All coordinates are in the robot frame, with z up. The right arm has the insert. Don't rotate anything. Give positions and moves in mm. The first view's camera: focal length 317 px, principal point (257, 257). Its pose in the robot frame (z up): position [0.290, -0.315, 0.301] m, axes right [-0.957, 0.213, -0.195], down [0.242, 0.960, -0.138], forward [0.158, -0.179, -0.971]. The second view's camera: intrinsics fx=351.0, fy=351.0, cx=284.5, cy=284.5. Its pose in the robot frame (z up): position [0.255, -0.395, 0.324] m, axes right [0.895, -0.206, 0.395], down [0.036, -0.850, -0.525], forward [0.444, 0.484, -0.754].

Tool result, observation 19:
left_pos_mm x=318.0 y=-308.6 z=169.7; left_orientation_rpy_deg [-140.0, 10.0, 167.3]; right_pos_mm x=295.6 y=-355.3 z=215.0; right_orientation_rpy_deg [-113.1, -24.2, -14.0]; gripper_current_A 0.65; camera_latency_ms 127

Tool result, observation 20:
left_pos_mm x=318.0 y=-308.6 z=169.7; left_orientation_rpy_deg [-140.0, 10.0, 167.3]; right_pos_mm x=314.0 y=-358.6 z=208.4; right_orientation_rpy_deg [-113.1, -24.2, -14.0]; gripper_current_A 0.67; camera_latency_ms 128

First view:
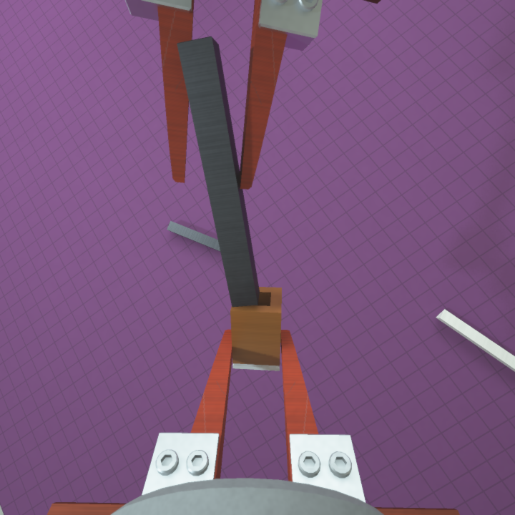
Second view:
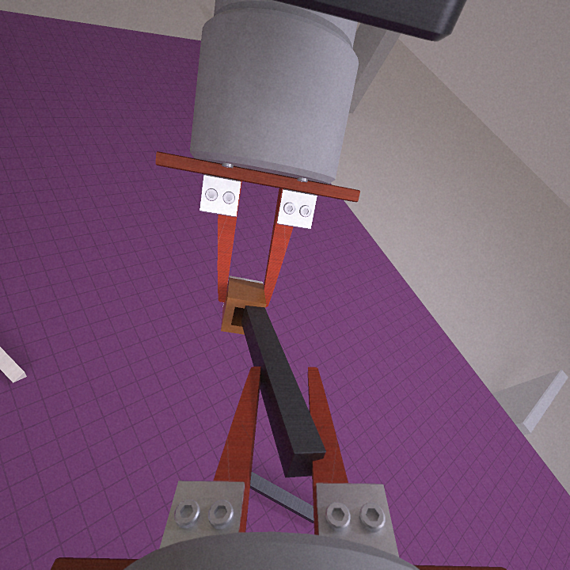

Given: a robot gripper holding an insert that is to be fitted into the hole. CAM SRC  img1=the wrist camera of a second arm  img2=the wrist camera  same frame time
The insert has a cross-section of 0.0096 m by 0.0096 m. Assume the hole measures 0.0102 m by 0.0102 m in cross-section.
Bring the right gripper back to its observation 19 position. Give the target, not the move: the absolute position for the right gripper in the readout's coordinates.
x=295.6 y=-355.3 z=215.0
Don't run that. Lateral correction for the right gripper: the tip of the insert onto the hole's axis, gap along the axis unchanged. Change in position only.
x=-4.0 y=-0.6 z=-3.0
